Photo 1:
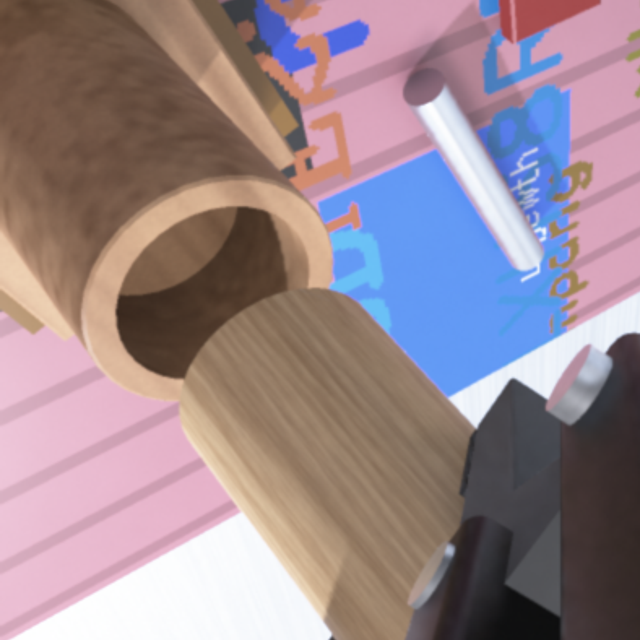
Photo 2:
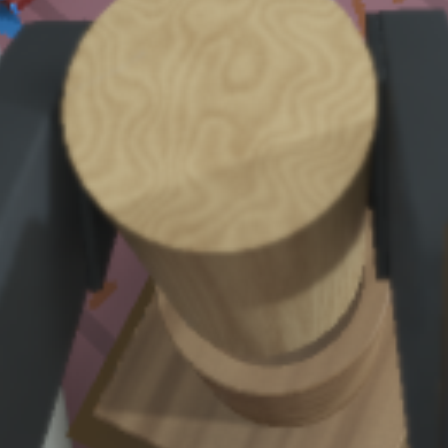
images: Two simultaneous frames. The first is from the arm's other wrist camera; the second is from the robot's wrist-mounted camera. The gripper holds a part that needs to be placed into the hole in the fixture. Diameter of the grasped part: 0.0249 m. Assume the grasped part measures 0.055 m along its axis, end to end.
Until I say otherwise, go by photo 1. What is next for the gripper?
Shift the part 1 mm away from the camera. Then push it straight in.
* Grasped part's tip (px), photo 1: (283,380)
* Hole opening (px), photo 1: (217,297)
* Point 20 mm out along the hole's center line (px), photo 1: (300,396)
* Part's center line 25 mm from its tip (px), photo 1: (403,523)
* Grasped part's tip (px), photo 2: (262,252)
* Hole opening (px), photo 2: (272,272)
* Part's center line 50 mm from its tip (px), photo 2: (226,118)
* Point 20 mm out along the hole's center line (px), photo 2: (264,238)
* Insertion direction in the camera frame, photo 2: [0.00, 0.40, 0.92]
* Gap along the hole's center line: 18 mm
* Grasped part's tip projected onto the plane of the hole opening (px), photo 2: (270,281)
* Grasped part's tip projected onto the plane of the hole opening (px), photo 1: (211,292)
